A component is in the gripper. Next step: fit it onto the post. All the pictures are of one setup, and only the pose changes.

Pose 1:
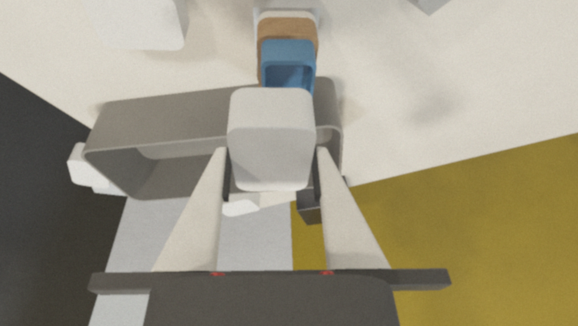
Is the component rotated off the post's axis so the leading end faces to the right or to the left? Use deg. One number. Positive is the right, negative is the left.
0.0
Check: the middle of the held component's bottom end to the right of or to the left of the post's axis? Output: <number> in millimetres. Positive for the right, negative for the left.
-9.5
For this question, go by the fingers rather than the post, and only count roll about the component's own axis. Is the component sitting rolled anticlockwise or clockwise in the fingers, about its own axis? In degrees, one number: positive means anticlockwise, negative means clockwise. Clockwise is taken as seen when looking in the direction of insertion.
0.0
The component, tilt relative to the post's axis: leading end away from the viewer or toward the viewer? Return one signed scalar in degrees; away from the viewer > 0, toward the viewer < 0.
0.0
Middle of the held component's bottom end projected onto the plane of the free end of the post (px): x=271, y=79
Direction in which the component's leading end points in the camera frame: [-0.02, -0.82, 0.57]
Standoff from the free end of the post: 36.8 mm

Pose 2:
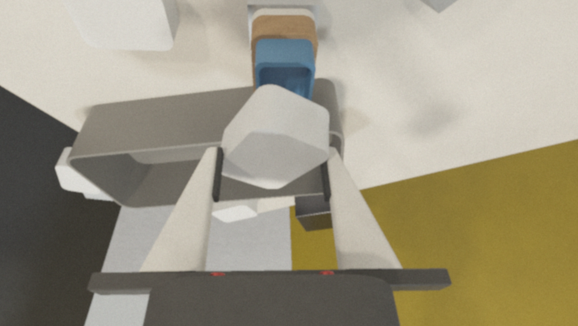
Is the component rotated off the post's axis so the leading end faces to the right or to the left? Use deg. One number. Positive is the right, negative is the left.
6.2
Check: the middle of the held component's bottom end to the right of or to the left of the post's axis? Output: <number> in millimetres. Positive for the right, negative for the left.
-6.5
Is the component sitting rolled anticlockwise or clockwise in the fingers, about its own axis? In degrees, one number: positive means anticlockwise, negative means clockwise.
-29.1
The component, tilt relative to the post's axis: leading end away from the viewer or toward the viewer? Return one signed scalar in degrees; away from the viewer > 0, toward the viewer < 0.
-5.7
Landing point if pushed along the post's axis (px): x=272, y=91
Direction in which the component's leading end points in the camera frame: [0.09, -0.87, 0.48]
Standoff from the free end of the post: 24.7 mm

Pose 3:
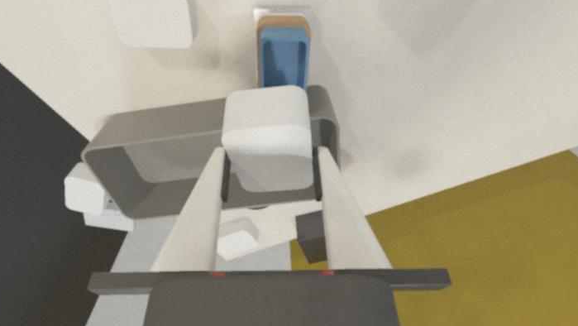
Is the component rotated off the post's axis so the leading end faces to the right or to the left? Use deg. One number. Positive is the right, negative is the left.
1.0
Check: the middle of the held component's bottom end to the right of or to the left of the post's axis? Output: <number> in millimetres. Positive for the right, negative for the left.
-8.6
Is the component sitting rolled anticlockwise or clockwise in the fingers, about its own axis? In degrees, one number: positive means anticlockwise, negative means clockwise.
7.9
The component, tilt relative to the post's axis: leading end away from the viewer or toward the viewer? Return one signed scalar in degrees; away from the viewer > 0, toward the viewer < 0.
-16.3
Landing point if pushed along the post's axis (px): x=271, y=77
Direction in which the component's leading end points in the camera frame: [-0.02, -0.82, 0.57]
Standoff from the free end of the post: 61.7 mm
